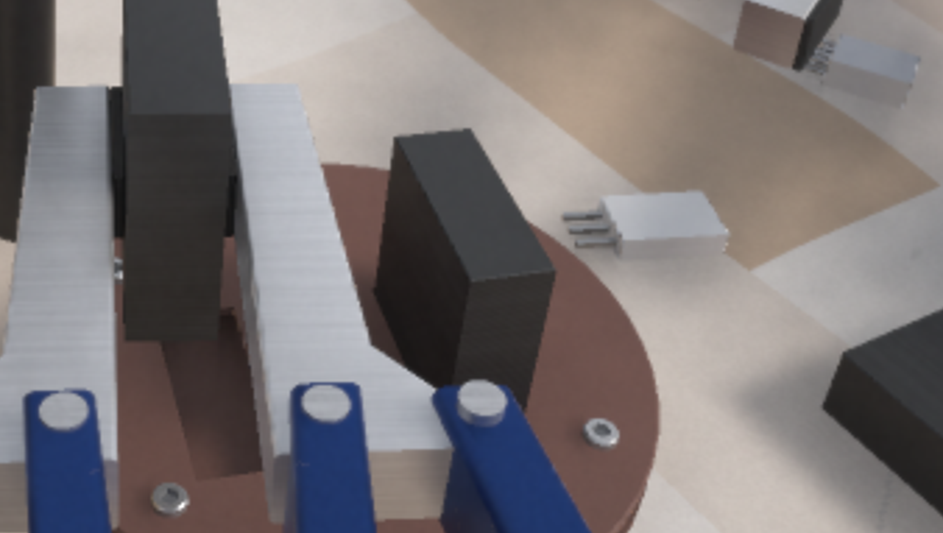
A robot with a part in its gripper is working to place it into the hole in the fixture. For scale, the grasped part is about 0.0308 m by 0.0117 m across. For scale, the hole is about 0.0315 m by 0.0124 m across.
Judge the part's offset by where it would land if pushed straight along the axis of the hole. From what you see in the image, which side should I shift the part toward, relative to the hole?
The right
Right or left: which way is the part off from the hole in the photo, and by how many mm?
Left, 7.6 mm
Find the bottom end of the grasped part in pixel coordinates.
[165, 259]
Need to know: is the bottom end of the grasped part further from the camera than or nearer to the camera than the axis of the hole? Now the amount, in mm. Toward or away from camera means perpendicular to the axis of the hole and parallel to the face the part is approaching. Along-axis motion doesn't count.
0.5 mm further
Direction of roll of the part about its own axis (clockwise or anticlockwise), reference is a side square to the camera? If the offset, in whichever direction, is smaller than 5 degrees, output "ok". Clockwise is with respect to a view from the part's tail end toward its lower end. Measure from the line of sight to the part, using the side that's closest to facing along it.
ok
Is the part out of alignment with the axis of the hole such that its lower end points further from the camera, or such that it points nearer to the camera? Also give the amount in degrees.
0 degrees
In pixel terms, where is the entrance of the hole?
[216, 388]
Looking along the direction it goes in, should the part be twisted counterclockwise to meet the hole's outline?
Yes.
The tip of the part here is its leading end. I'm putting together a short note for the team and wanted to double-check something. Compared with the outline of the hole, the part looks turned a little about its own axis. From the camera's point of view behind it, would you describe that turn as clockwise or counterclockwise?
Clockwise
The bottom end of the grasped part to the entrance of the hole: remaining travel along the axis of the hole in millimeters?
23.5 mm
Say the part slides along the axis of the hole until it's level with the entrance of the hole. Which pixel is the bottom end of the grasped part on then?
[163, 383]
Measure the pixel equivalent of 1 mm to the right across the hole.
7.0
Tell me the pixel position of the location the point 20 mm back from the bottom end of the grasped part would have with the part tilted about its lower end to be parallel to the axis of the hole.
[167, 139]
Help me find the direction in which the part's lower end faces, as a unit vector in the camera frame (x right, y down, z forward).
[-0.05, 0.83, 0.56]
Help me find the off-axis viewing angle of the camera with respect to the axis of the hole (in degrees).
43
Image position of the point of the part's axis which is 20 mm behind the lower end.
[170, 139]
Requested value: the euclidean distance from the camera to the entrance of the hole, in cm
21.1 cm
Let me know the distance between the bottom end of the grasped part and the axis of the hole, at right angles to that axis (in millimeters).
7.6
